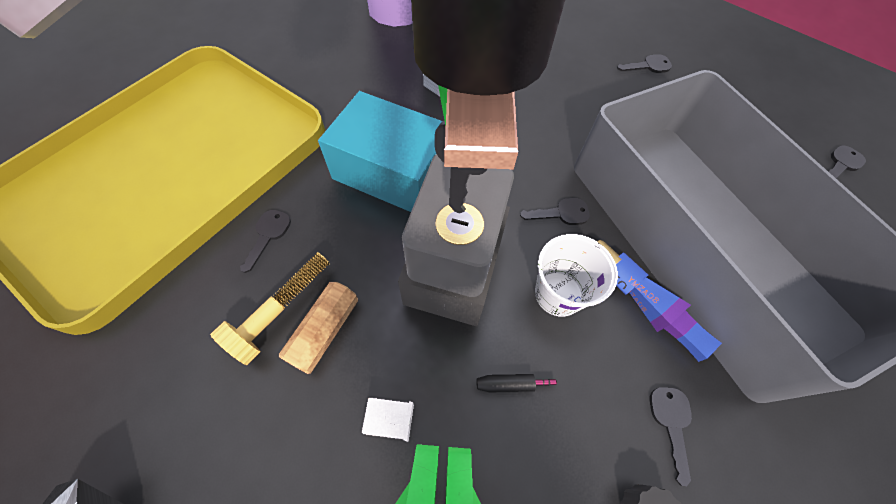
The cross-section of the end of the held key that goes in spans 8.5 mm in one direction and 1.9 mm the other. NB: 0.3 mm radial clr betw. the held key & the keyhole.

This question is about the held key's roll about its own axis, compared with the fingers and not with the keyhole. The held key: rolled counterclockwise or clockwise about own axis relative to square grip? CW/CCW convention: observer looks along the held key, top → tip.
Clockwise

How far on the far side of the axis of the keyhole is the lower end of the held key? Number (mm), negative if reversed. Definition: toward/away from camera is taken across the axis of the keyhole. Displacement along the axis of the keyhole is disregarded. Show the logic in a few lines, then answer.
Tip at [457, 211], keyhole at [459, 222]
Gap along the axis ≈ 16.3 mm
Pushed straight in, it lands at [456, 228]
Its miss has a component of 6.7 px to the near side
Scale that way ≈ 1.67 px/mm
Offset = 6.7 / 1.67 = 4.0 mm
So: -4.0

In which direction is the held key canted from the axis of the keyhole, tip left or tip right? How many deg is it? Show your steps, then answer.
Tip at [457, 211]
20 mm back along its center line: [459, 184]
If it were straight, that would be at [459, 185]
The difference has a component of 0.1 px left
At about 2.33 px/mm, that's 0.1 / 2.33 = 0.0 mm
Its top leans asin(0.0 / 20) = 0° that way
So: 0 degrees

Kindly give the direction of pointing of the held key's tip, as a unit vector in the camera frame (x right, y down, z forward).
[-0.01, 0.48, 0.88]

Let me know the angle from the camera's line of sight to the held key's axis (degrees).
35 degrees

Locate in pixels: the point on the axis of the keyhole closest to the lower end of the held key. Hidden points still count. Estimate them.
[461, 204]
